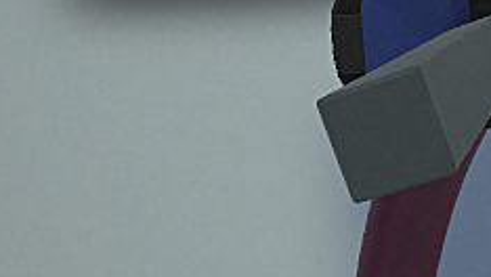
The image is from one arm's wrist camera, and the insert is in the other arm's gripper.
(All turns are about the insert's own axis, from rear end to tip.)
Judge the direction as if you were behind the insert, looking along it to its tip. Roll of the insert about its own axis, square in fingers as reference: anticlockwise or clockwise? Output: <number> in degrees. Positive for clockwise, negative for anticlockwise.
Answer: 16
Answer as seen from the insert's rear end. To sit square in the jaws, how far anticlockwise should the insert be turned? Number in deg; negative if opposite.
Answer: 16
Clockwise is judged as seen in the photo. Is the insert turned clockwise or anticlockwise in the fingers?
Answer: anticlockwise
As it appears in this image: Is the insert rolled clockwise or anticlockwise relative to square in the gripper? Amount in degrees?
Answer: anticlockwise, 16°
